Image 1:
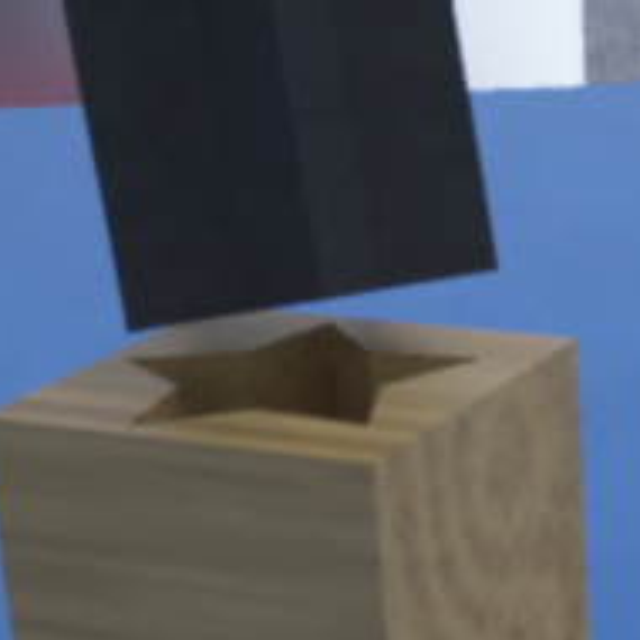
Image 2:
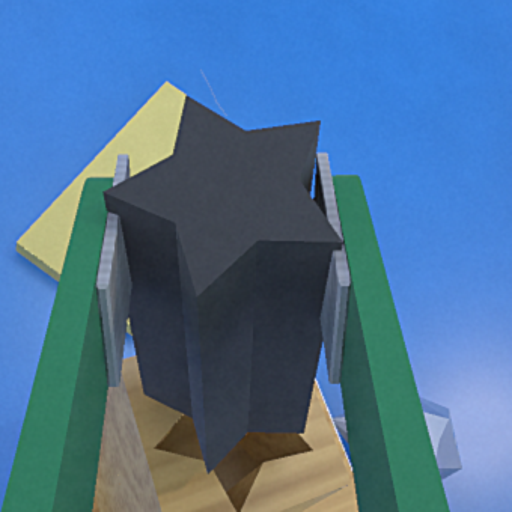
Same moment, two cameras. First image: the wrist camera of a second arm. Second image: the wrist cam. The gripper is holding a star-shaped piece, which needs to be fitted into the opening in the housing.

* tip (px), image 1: x=310, y=302
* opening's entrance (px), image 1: x=287, y=376
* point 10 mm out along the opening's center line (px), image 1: x=277, y=275
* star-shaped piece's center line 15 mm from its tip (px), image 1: x=282, y=148
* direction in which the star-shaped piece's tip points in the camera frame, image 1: [0.16, 0.96, 0.21]
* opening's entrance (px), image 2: x=234, y=421
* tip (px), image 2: x=229, y=388
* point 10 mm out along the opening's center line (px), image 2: x=246, y=409
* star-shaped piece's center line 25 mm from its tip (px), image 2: x=229, y=341
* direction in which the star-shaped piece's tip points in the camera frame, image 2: [-0.01, 0.64, 0.77]
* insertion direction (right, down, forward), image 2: [-0.27, 0.56, 0.78]
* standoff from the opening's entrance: 6 mm
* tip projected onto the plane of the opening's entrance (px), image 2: x=222, y=395
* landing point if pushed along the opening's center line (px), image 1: x=315, y=358
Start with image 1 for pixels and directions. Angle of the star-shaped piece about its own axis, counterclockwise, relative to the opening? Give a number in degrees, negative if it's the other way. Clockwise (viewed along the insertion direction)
-16.9
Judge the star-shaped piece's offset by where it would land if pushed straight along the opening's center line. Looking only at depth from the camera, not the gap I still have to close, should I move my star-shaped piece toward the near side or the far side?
Toward the near side.
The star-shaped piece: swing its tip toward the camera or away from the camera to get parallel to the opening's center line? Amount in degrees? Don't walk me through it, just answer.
14.4° away
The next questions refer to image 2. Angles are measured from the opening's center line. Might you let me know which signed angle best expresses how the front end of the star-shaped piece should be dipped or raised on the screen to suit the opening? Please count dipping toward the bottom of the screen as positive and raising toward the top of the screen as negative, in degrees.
-4.1°
